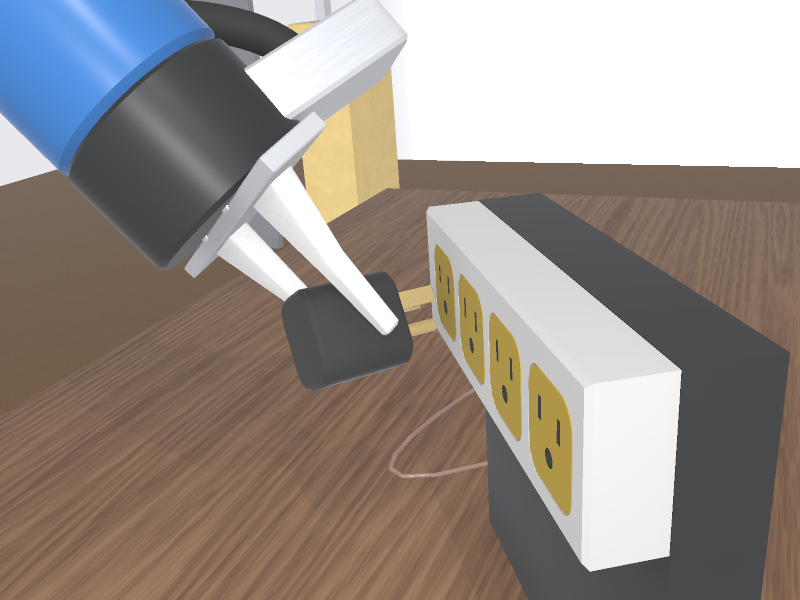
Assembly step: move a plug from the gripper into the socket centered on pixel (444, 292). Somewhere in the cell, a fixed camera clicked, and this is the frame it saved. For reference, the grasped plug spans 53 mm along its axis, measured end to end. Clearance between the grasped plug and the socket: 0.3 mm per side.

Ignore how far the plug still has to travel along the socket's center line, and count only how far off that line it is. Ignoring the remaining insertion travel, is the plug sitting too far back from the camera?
Yes.

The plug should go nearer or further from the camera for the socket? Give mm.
Nearer, 15 mm.

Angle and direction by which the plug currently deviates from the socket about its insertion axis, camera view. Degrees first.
30° counterclockwise

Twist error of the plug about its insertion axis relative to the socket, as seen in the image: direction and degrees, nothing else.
counterclockwise 30°

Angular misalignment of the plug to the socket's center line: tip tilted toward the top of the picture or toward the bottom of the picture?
up

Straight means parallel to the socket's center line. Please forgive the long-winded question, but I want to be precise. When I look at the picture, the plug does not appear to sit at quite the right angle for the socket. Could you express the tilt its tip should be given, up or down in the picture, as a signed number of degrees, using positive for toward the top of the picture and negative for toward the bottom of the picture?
-6°

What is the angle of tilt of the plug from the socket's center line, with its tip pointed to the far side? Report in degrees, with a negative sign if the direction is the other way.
18

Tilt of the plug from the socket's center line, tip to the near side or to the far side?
far side
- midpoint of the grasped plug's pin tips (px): x=429, y=309
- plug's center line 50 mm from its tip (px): x=310, y=340
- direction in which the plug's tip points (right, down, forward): [0.86, -0.21, 0.46]
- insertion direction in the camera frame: [0.98, -0.13, 0.15]
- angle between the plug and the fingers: 59°
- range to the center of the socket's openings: 29.6 cm
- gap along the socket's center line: 4 mm
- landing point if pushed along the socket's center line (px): x=438, y=308
